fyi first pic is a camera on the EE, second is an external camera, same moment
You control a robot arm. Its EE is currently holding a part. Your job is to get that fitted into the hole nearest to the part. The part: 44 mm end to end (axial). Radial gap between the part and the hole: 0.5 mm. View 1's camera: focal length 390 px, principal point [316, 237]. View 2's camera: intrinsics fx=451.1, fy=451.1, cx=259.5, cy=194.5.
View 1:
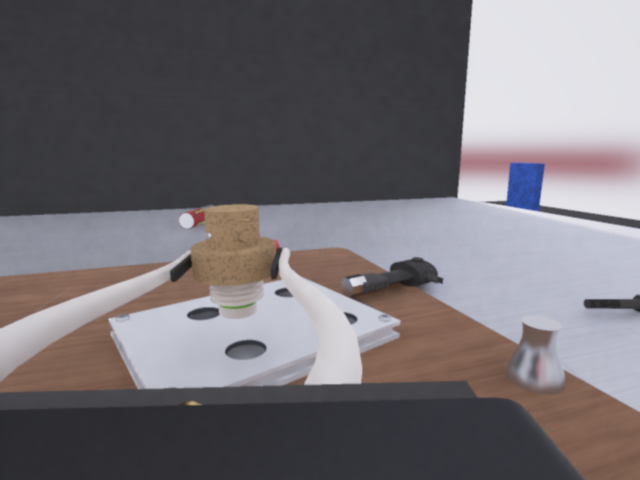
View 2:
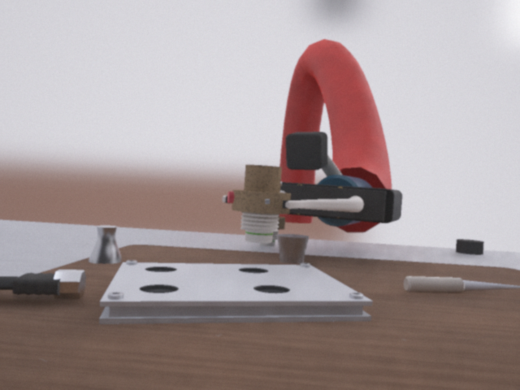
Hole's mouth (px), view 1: [245, 349]
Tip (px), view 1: [238, 311]
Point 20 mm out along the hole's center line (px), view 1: [244, 306]
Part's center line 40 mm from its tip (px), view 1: [232, 218]
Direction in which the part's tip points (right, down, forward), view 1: [0.02, 0.98, 0.21]
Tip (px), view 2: [258, 241]
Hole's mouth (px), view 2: [253, 270]
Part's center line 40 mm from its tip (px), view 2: [263, 173]
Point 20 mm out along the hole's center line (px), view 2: [255, 236]
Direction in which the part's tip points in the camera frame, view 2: [-0.07, 1.00, 0.02]
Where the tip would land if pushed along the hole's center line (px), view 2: [257, 270]
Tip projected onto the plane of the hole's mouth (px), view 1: [240, 349]
